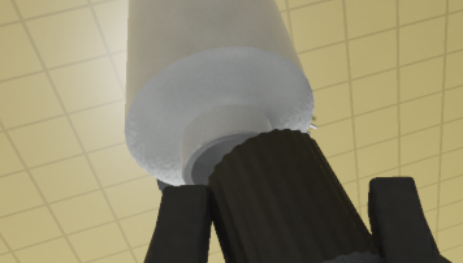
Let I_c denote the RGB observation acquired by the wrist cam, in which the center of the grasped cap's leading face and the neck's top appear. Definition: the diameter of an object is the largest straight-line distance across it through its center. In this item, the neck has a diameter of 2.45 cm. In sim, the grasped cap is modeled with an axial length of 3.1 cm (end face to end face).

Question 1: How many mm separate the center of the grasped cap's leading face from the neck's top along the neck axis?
8 mm
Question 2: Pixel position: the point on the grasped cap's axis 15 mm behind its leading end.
(289, 231)
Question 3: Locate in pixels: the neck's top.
(231, 168)
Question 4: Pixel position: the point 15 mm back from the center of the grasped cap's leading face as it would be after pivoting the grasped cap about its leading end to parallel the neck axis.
(279, 235)
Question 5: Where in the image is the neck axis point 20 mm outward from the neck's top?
(245, 243)
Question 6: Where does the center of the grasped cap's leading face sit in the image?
(264, 175)
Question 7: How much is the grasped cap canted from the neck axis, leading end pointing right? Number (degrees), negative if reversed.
-9
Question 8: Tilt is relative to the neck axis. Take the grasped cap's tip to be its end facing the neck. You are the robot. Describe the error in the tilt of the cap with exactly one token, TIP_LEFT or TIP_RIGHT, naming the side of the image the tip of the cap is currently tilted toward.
TIP_LEFT
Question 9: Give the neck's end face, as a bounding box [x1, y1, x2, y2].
[184, 133, 277, 200]
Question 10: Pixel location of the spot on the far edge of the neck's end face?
(238, 197)
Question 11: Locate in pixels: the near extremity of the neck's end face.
(224, 136)
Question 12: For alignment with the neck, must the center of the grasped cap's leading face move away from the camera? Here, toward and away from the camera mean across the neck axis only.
yes
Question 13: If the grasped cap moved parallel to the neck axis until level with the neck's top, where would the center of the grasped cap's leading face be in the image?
(258, 150)
